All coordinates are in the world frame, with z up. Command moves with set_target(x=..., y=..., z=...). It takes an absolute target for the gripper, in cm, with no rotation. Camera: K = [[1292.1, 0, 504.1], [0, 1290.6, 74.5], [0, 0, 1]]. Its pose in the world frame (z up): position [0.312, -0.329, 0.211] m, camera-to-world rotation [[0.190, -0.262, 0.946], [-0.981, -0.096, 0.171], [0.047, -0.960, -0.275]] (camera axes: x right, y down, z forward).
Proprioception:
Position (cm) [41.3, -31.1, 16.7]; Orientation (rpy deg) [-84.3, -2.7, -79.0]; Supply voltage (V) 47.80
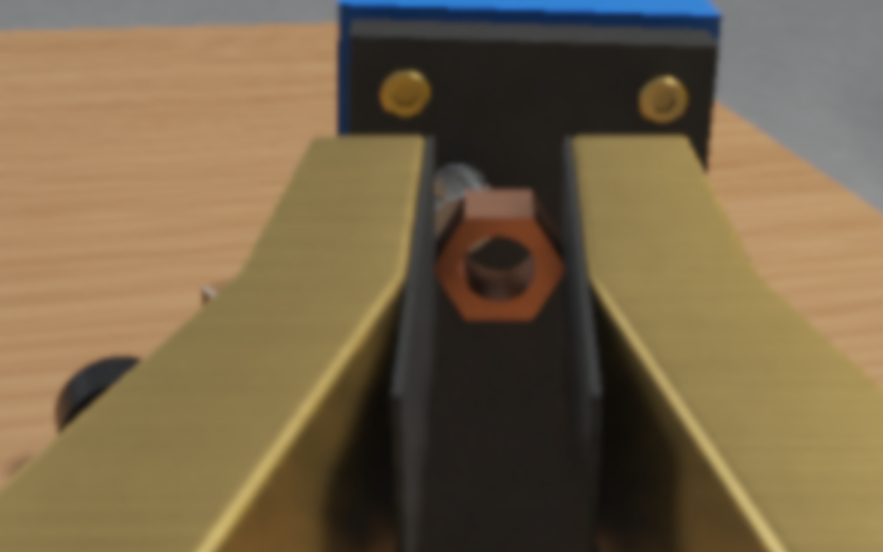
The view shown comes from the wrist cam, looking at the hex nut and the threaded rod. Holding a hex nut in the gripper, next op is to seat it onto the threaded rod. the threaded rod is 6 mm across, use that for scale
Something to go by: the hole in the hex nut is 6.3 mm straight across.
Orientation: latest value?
[-84.3, -2.7, -79.0]

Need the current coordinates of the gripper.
[41.3, -31.1, 16.7]

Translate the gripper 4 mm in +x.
set_target(x=41.7, y=-31.1, z=16.7)
